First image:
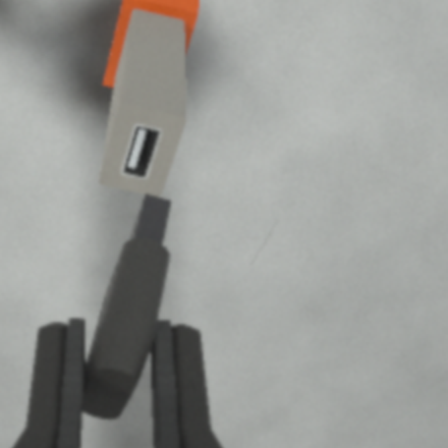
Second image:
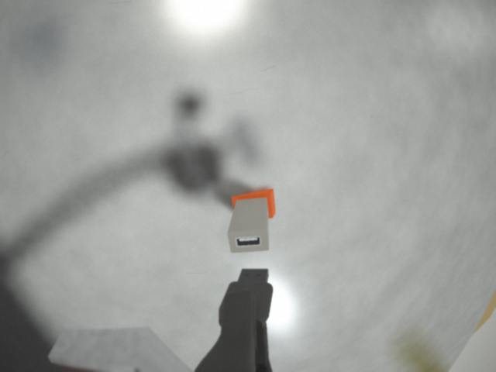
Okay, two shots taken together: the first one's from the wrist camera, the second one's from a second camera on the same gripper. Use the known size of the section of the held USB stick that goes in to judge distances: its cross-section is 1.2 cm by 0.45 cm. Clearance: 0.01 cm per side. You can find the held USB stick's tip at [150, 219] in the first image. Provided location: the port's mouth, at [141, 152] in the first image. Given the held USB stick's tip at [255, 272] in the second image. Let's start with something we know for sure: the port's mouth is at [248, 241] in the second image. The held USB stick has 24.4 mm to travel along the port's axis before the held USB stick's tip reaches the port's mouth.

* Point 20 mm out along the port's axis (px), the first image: [135, 219]
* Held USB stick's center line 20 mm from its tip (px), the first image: [127, 315]
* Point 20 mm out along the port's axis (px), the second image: [245, 264]
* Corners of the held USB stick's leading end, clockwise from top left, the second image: [241, 268], [268, 268], [269, 276], [243, 276]
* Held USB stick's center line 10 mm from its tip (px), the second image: [251, 285]
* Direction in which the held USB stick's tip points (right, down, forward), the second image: [0.19, -0.25, 0.95]
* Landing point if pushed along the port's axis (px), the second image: [257, 243]
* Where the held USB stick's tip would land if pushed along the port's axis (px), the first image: [155, 135]
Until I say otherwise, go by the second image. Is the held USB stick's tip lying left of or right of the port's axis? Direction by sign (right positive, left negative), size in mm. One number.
4.9
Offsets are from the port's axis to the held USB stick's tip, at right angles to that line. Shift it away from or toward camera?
Toward
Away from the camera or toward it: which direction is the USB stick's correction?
Toward the camera.
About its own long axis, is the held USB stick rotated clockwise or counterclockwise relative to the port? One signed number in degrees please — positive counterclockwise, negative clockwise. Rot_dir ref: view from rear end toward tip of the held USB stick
0
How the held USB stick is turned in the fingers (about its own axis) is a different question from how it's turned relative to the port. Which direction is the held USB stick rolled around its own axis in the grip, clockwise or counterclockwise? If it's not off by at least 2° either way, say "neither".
Clockwise
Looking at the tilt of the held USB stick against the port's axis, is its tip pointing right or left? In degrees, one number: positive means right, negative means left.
7
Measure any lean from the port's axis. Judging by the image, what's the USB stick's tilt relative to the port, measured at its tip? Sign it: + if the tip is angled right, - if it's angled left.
7°
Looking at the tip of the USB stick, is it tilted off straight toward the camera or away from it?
Away
